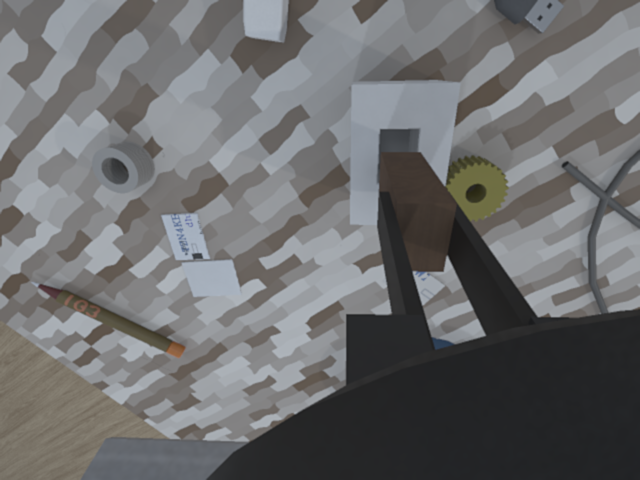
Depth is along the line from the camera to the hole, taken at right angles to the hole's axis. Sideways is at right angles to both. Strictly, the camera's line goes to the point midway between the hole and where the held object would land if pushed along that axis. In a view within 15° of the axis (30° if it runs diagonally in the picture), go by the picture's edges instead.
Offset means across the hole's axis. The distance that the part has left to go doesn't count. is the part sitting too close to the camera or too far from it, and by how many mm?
too far from the camera, 7.1 mm

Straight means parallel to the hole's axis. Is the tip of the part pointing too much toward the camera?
Yes

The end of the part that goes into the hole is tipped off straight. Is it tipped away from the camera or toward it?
toward

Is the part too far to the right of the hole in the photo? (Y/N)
N
